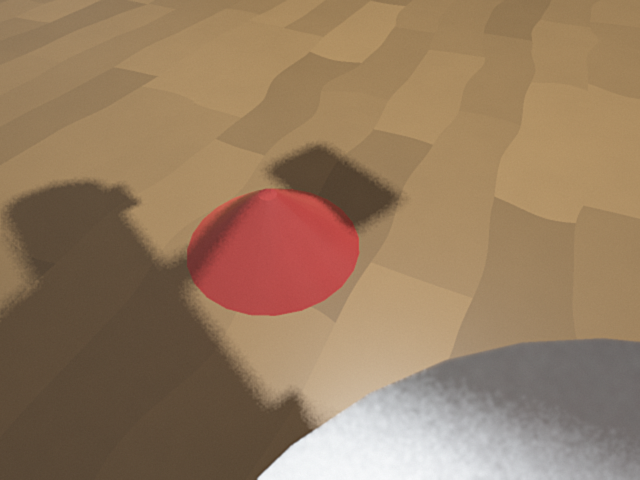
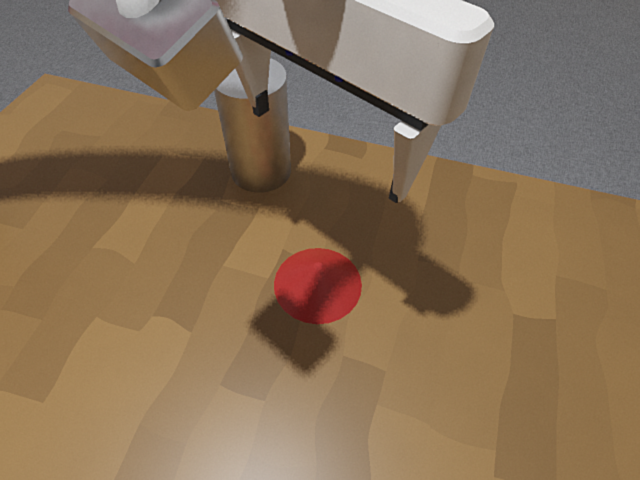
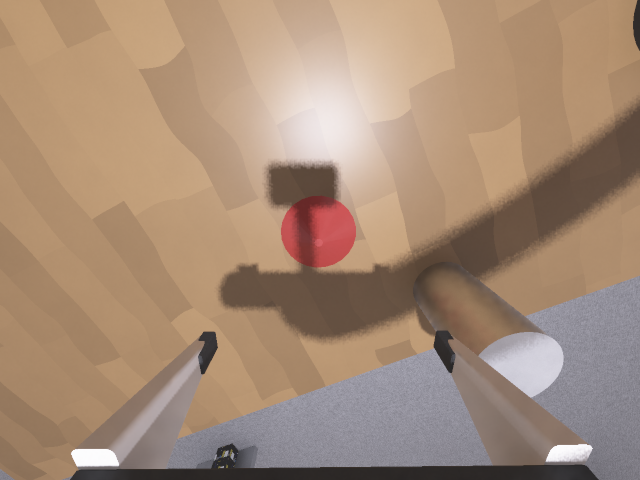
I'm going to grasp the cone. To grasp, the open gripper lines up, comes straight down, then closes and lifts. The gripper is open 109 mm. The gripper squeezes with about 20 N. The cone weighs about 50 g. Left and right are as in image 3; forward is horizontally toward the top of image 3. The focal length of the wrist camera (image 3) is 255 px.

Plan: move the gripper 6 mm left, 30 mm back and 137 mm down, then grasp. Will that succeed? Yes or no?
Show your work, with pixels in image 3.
Open fingertips: [264, 271] and [367, 271]
Their height above the table: 17 mm
Way in: clear.
Between the pads: nothing. They close 12 mm short of it.
Answer: No

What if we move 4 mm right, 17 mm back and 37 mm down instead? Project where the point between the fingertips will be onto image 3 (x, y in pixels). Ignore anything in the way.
[330, 320]

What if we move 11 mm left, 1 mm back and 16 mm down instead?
[305, 320]
